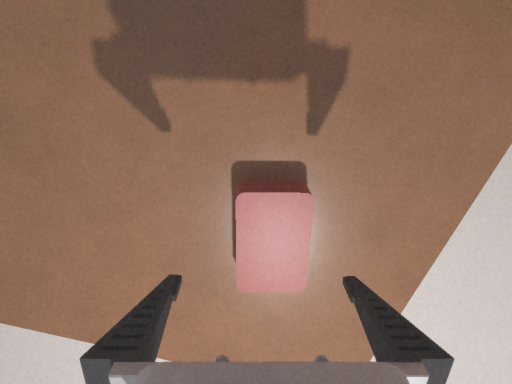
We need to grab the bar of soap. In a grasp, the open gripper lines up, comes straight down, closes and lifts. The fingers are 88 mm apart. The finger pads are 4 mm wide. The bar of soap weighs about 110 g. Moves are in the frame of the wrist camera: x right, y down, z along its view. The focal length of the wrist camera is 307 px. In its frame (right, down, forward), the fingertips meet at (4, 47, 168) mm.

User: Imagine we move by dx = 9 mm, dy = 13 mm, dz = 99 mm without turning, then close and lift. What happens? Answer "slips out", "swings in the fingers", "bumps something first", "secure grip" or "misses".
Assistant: secure grip

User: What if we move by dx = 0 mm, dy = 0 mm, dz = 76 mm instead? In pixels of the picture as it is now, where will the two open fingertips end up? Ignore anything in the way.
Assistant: (205, 251) and (315, 252)

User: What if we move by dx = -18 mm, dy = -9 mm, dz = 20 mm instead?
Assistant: (159, 254) and (303, 255)

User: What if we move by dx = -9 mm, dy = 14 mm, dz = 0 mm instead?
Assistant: (165, 303) and (326, 304)

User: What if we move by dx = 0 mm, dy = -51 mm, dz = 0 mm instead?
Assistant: (182, 183) and (342, 186)

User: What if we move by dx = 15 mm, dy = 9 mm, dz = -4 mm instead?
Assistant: (207, 296) and (371, 297)

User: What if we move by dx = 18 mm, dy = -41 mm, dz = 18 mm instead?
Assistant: (218, 201) and (363, 203)

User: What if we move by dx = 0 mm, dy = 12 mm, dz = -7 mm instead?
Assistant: (178, 303) and (346, 304)
